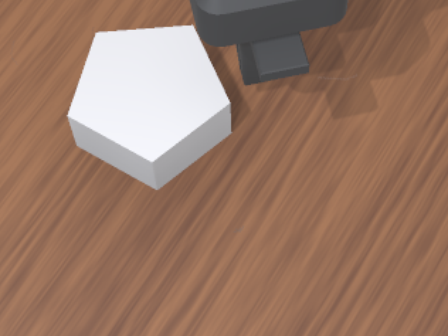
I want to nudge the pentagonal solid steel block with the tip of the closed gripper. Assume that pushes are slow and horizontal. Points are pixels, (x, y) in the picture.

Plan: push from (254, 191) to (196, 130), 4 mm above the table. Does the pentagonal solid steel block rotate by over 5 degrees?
Yes.
